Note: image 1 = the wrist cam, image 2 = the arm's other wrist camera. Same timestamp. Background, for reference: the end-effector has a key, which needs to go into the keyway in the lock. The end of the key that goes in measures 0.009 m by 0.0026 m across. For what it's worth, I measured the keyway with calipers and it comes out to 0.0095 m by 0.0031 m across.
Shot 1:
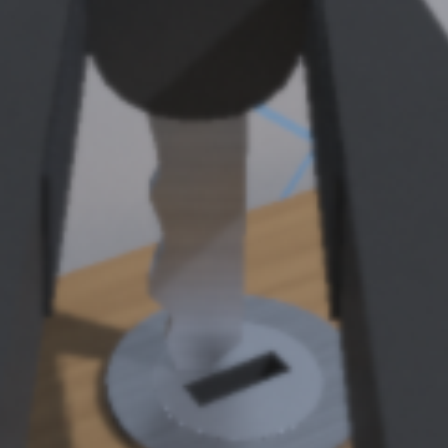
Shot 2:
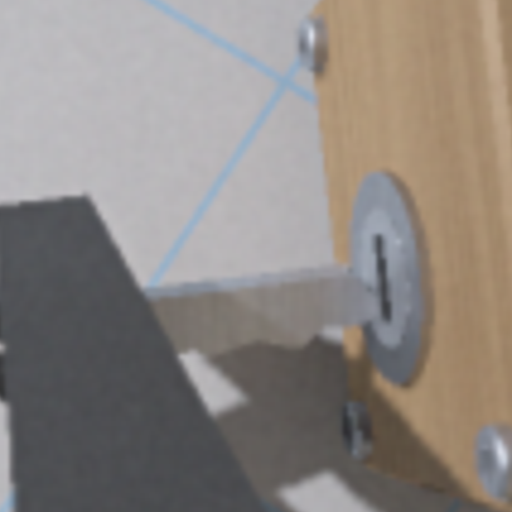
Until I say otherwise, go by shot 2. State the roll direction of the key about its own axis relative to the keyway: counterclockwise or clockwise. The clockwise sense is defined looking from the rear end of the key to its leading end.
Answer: clockwise
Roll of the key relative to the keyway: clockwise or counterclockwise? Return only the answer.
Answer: clockwise
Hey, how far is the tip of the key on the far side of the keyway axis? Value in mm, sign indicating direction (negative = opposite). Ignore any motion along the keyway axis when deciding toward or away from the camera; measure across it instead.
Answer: 3.9
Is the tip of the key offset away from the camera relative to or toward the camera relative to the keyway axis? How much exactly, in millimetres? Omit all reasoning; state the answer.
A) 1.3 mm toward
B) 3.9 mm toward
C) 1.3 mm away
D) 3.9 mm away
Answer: D
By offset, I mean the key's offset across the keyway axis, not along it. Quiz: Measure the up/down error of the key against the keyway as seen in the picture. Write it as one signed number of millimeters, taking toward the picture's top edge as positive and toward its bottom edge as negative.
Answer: -2.4 mm
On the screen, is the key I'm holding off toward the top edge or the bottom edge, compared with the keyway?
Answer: bottom
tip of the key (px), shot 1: (191, 359)
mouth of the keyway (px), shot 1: (237, 378)
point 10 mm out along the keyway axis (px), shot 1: (240, 280)
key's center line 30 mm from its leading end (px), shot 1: (195, 59)
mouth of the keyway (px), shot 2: (383, 278)
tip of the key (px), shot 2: (373, 301)
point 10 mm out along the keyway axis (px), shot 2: (287, 288)
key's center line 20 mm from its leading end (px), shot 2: (188, 323)
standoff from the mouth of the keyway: 0.2 mm
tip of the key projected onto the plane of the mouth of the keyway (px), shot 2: (374, 301)
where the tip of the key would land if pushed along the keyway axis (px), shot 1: (191, 361)
